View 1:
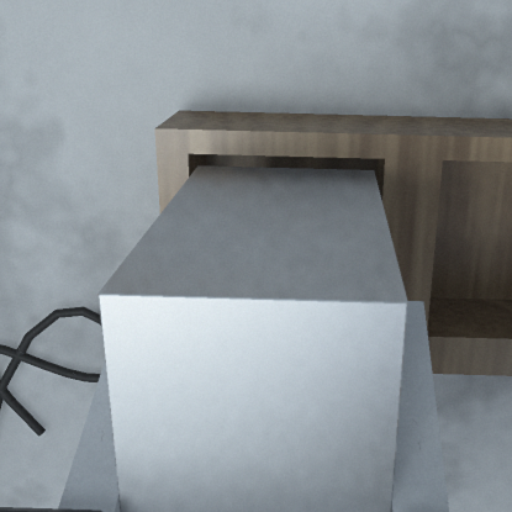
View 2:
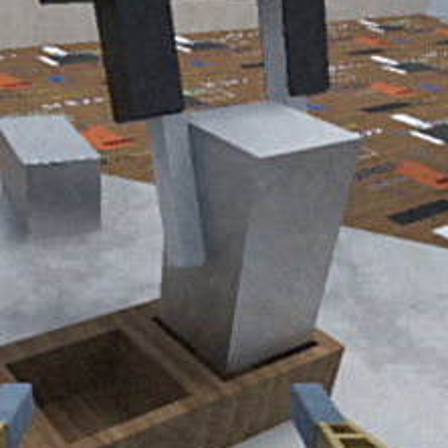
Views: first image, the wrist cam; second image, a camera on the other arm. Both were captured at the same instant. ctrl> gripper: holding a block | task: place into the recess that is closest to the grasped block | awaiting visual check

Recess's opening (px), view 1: (285, 248)
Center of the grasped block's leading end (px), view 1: (285, 250)
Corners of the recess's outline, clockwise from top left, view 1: (187, 153), (384, 158), (374, 335), (195, 330)
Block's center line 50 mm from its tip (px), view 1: (269, 339)
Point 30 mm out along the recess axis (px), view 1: (277, 295)
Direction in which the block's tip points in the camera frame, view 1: [0.02, -0.36, 0.93]
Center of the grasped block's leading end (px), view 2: (234, 329)
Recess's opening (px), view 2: (233, 331)
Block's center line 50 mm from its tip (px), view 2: (252, 211)
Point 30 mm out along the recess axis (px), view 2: (244, 264)
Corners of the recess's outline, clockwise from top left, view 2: (149, 318), (241, 289), (320, 344), (223, 383)
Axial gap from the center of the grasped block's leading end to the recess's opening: 1 mm
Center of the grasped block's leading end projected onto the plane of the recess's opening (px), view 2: (233, 331)
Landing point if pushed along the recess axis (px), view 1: (285, 248)

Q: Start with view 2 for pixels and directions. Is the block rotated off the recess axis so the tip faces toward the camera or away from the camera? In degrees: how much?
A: 0°

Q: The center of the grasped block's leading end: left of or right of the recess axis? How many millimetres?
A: 0 mm

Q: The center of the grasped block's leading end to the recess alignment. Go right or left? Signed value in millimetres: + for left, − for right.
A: 0

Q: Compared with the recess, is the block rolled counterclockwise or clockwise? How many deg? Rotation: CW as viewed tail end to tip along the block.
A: 0°
